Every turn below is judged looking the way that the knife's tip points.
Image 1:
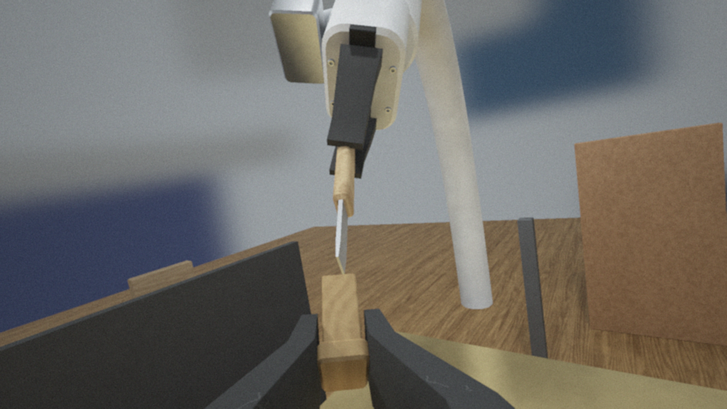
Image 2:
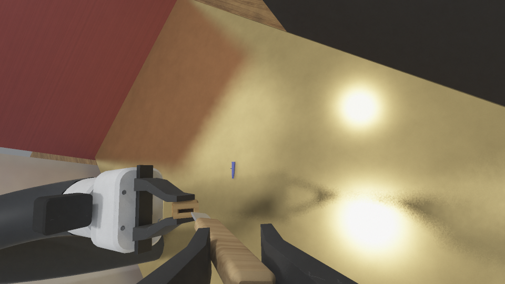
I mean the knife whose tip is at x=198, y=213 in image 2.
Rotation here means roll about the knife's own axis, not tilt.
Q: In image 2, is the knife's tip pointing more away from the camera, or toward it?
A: Away
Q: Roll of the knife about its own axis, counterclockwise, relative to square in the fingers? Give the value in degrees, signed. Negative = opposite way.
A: -13
